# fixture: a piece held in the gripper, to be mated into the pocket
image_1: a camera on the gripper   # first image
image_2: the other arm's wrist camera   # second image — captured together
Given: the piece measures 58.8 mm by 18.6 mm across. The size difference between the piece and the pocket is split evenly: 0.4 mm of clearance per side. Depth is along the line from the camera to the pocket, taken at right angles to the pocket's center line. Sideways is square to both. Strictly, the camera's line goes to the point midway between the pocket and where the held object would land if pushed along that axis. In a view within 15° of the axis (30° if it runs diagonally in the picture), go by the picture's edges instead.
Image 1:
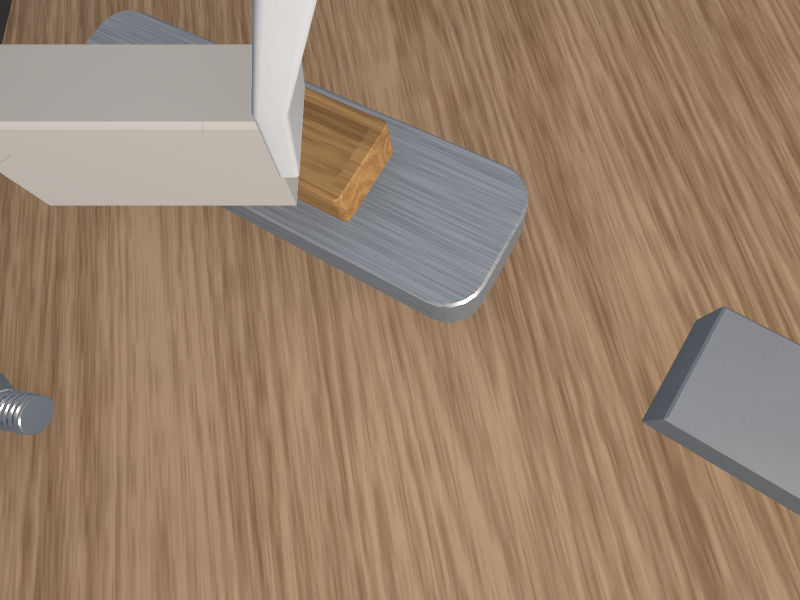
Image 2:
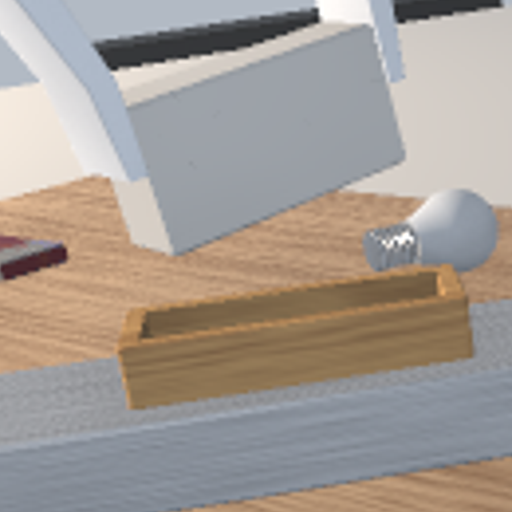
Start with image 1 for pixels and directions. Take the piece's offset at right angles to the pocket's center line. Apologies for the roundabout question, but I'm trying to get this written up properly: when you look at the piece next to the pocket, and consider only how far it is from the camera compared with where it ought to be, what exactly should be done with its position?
Move it farther from the camera
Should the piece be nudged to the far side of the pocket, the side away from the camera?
Yes
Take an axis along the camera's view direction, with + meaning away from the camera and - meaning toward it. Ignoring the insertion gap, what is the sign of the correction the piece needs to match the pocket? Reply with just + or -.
+
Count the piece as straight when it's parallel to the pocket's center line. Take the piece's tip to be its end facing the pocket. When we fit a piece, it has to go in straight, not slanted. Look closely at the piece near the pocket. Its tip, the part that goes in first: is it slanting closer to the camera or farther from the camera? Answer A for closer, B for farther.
B
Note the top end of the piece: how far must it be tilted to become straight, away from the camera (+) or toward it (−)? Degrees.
5°
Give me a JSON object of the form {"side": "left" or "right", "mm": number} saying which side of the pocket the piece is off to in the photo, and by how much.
{"side": "left", "mm": 27}
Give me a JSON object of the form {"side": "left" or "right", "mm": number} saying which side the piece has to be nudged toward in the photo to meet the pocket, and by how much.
{"side": "right", "mm": 27}
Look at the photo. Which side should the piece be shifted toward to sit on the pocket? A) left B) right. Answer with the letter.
B
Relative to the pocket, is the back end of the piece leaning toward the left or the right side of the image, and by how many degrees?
Toward the right side, 5 degrees
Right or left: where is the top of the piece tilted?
right
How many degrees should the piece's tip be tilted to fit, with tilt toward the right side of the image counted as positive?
5°
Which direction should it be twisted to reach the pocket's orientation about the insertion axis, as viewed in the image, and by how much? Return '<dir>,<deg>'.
clockwise,30
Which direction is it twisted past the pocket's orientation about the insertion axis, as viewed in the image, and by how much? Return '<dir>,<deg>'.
counterclockwise,30
